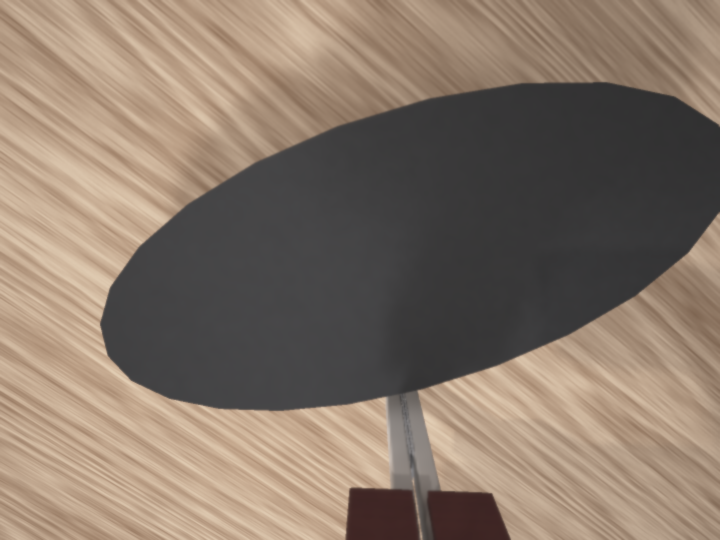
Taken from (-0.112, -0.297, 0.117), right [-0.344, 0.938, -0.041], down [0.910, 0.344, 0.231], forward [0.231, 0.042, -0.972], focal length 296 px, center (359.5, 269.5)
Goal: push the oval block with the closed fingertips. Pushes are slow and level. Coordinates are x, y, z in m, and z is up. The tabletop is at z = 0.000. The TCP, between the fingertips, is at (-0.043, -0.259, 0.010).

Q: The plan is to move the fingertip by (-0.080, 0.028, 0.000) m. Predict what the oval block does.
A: It slides, and turns counterclockwise by about 15° (seen from above).
